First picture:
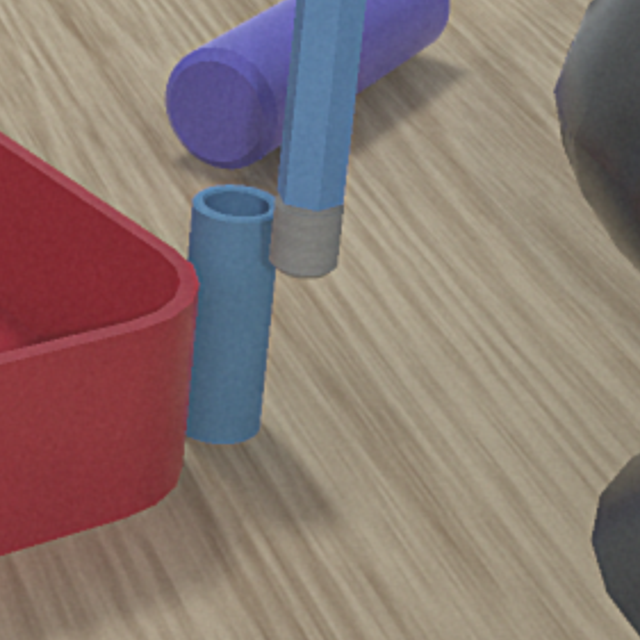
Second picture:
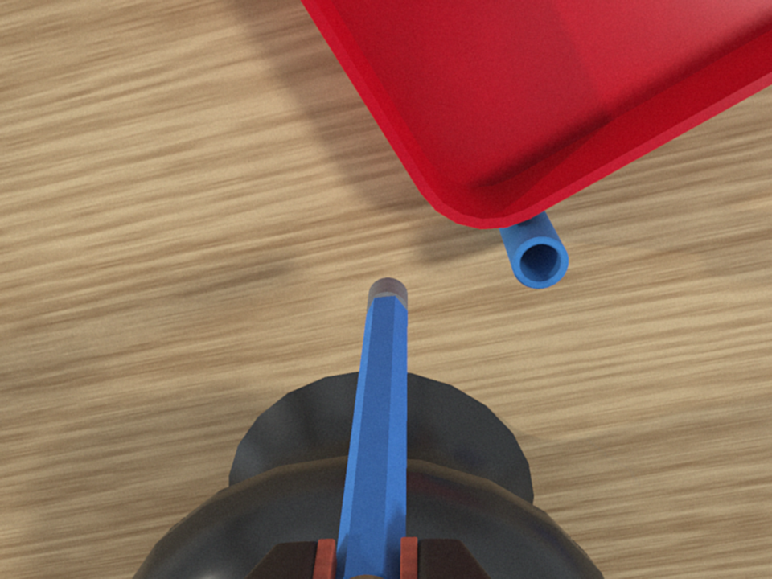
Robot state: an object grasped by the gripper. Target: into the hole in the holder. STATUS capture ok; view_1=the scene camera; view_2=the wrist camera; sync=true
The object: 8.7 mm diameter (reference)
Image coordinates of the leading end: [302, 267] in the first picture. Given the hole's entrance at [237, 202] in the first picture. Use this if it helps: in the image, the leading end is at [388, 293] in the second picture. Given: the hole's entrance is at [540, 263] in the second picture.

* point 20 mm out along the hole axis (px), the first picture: [250, 69]
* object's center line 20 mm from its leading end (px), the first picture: [318, 121]
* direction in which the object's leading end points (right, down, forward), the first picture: [-0.08, 0.94, 0.34]
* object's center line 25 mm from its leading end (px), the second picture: [384, 347]
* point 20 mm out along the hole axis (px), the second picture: [556, 301]
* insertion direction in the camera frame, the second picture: [0.03, -0.40, 0.91]
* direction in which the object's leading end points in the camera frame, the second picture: [0.03, -0.40, 0.91]
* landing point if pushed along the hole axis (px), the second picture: [388, 282]
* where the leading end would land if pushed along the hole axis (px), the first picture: [297, 313]

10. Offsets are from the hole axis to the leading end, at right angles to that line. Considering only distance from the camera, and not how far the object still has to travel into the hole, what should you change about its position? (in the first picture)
Move it farther from the camera

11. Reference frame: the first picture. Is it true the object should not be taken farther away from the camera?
No

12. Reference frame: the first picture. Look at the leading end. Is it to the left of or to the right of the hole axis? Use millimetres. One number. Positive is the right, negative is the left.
9

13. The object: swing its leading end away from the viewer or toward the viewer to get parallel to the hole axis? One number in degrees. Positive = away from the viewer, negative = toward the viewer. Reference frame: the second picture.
0.0
